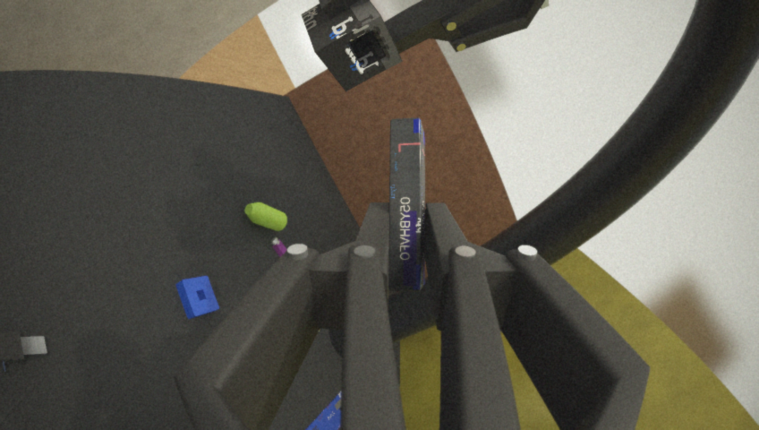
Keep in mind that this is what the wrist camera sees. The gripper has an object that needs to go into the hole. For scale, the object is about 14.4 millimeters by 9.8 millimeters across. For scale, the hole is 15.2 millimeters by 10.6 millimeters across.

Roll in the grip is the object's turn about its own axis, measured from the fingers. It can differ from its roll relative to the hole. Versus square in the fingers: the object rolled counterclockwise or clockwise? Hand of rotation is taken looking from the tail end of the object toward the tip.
counterclockwise
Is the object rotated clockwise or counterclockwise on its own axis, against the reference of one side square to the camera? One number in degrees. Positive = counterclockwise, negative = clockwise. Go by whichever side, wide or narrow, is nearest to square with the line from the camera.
8
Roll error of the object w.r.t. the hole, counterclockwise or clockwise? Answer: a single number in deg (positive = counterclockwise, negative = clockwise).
-5
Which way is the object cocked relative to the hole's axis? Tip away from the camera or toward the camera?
toward
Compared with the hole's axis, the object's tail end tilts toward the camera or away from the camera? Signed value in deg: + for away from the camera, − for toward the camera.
10
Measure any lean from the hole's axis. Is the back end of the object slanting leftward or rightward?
It slants leftward.
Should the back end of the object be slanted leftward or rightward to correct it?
It should be slanted rightward.
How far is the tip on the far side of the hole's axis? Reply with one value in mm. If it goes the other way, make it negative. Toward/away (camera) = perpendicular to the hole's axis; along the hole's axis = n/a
10
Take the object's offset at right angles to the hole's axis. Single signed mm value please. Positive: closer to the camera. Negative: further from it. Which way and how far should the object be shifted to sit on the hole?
10
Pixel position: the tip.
(408, 125)
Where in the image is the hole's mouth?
(368, 52)
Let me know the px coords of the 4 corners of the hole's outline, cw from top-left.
(347, 45), (373, 31), (387, 58), (363, 70)
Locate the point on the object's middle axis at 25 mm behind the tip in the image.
(408, 198)
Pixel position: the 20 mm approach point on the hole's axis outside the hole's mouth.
(387, 85)
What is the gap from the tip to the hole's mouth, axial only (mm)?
32
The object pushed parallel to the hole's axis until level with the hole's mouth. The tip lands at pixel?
(377, 68)
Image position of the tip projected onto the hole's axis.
(399, 109)
